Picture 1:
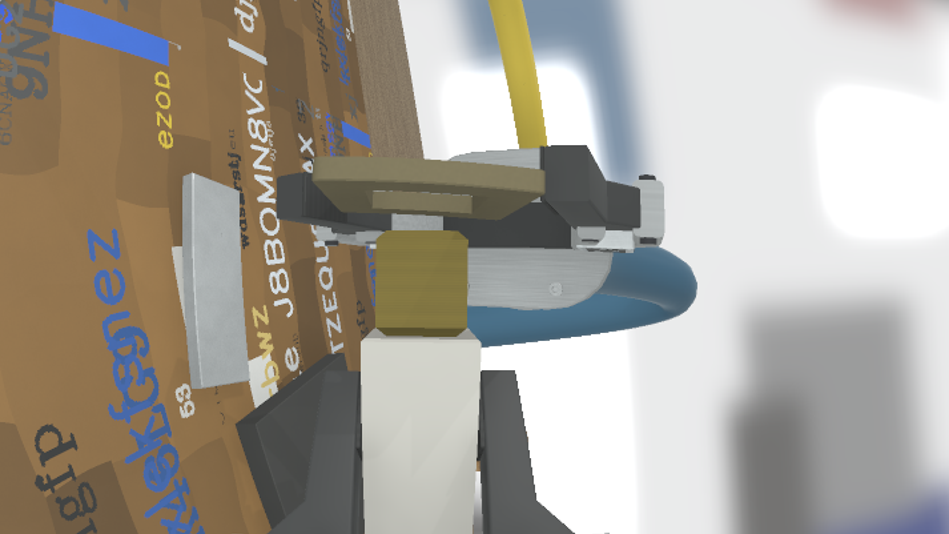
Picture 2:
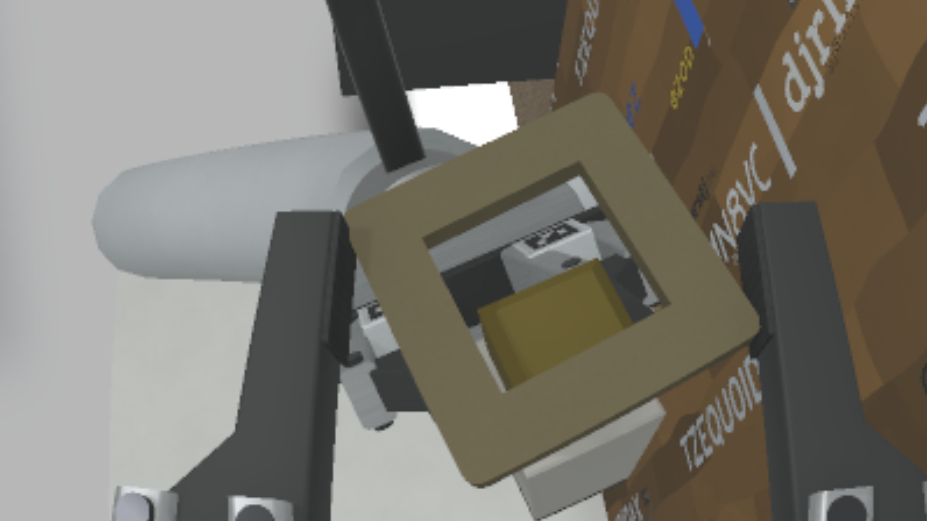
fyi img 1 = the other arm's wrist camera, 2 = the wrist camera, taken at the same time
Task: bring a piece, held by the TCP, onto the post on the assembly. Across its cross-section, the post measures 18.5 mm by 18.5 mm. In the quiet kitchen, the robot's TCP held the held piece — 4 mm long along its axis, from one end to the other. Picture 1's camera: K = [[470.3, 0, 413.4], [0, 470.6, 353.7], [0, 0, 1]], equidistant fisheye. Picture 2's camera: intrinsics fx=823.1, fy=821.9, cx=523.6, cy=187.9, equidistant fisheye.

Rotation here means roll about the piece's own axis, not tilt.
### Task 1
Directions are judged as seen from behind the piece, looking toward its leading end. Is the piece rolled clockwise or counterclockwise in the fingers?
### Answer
Counterclockwise

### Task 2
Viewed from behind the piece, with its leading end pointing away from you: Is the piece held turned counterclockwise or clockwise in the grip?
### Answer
Counterclockwise

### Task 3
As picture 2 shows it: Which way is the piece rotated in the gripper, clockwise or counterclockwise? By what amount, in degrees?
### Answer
27 deg counterclockwise

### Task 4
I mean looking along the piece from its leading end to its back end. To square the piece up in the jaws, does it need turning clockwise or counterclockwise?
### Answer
Counterclockwise
